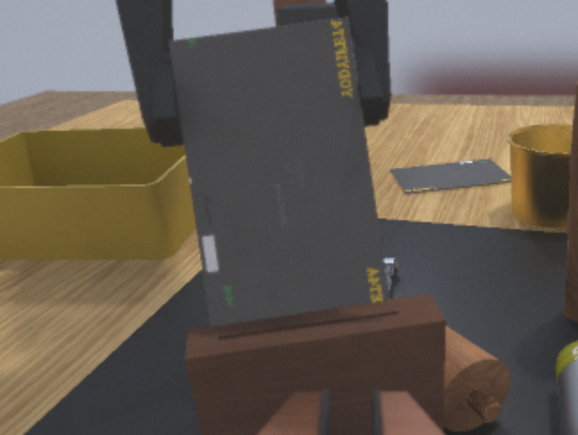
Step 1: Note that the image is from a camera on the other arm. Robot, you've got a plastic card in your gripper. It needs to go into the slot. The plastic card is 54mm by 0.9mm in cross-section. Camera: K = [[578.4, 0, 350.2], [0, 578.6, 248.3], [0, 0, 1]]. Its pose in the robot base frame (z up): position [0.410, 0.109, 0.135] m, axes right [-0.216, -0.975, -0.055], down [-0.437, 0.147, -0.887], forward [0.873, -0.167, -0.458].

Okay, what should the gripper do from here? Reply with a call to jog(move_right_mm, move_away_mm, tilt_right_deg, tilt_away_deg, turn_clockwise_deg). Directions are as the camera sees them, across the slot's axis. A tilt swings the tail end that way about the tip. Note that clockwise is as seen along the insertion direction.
jog(2.4, -0.9, 2, -27, -5)
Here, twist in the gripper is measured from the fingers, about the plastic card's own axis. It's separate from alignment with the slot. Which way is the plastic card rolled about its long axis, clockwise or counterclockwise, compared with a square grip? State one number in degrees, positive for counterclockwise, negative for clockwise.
-5
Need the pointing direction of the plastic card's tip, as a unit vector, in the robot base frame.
[-0.46, 0.00, -0.89]
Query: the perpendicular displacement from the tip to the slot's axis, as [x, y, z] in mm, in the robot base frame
[-1.1, -2.3, 0.0]
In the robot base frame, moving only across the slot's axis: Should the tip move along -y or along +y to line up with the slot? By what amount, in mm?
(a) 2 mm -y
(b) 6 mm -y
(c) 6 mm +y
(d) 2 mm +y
a
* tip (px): (300, 313)
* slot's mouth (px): (310, 325)
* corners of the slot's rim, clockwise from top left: (220, 336), (395, 311), (396, 314), (220, 339)
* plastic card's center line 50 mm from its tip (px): (276, 148)
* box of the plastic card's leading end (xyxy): [215, 301, 385, 326]
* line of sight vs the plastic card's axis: 84°
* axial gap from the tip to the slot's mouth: 4 mm
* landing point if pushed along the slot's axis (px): (302, 324)
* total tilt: 27°
